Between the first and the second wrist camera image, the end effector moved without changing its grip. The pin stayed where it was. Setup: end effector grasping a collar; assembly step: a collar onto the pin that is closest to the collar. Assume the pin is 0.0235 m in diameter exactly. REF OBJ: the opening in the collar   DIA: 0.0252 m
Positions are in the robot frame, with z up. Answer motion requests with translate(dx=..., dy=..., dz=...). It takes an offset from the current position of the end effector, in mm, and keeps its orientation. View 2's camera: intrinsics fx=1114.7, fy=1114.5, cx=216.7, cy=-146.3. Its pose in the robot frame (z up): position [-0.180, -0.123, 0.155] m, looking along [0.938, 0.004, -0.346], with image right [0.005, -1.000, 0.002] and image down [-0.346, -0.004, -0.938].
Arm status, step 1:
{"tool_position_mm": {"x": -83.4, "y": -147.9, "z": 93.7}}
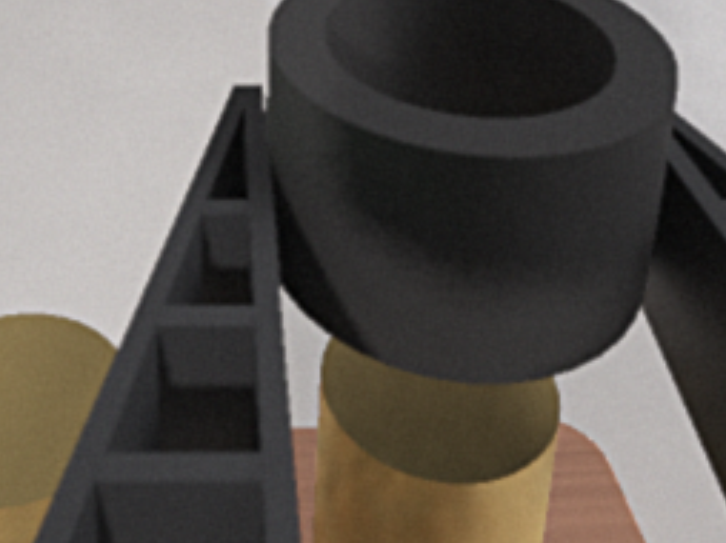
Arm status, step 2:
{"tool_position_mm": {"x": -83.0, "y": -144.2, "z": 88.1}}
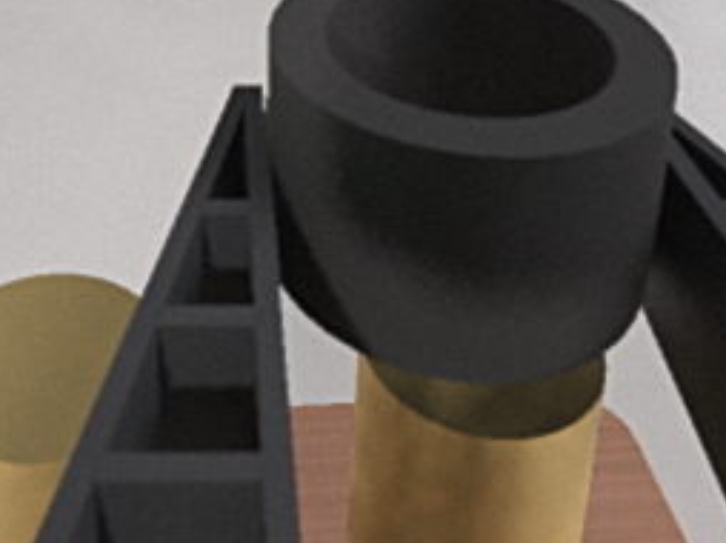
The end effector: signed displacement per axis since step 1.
{"x": 0.4, "y": 3.7, "z": -5.6}
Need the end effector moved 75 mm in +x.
translate(dx=75.0, dy=0.0, dz=0.0)
